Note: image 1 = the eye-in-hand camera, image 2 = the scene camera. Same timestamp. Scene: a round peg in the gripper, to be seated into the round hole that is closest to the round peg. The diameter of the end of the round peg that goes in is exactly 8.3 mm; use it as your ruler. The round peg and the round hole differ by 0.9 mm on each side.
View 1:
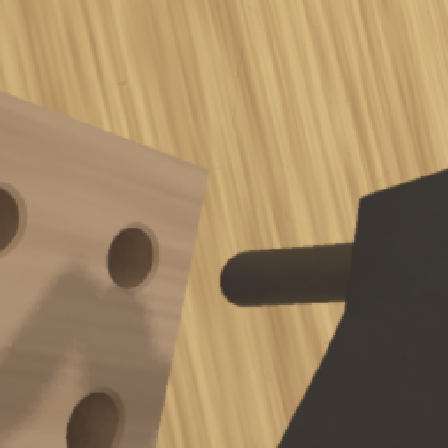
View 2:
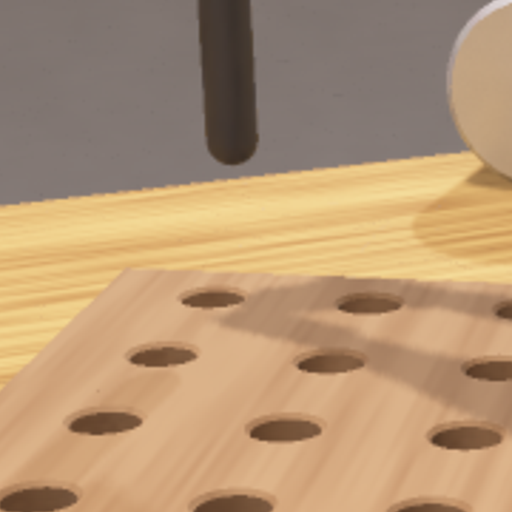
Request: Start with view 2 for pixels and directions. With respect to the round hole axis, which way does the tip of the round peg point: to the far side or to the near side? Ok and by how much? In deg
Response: Near side, 3 deg
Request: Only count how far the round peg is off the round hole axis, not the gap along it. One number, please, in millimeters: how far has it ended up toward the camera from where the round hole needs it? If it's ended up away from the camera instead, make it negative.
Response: +2.0 mm
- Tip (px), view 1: (226, 280)
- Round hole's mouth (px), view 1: (133, 257)
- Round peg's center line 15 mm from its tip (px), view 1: (303, 274)
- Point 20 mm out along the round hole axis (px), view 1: (220, 251)
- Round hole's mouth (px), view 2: (213, 296)
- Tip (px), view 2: (233, 164)
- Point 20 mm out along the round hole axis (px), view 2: (207, 179)
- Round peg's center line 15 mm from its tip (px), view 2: (228, 72)
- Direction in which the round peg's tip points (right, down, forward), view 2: [0.00, 0.97, 0.26]
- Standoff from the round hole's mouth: 22.9 mm
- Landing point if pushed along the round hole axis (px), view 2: (239, 299)
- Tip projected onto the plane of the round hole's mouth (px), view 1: (124, 285)
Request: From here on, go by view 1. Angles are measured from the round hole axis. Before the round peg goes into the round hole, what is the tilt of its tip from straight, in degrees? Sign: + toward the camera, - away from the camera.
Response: +3°
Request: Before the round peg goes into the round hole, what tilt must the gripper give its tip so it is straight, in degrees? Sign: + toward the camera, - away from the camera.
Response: -3°
